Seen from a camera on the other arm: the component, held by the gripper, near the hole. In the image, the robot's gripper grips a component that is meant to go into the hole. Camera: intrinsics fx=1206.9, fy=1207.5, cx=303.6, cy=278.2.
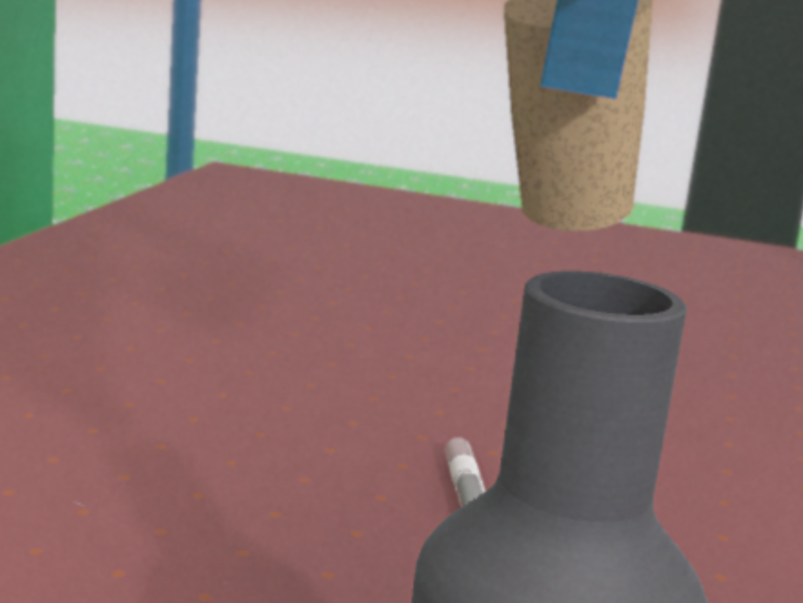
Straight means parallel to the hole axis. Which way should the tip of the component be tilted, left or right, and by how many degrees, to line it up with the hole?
Left, 7 degrees

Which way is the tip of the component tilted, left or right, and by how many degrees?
Right, 7 degrees

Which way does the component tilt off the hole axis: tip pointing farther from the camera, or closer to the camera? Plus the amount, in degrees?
Farther, 15 degrees

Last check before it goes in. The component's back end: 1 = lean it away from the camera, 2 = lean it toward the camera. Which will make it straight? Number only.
1

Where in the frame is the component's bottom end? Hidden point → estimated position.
(576, 205)

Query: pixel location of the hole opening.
(605, 293)

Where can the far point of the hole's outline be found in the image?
(606, 276)

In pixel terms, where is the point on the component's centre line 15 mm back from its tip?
(576, 110)

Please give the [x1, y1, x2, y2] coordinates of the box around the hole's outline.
[538, 273, 672, 314]

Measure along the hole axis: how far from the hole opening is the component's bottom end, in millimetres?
12.5 mm

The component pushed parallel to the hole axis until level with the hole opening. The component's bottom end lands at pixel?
(565, 285)

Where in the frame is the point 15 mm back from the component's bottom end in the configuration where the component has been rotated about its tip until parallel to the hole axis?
(591, 104)

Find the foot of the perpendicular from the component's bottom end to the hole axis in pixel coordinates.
(617, 212)

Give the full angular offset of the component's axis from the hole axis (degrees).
16 degrees
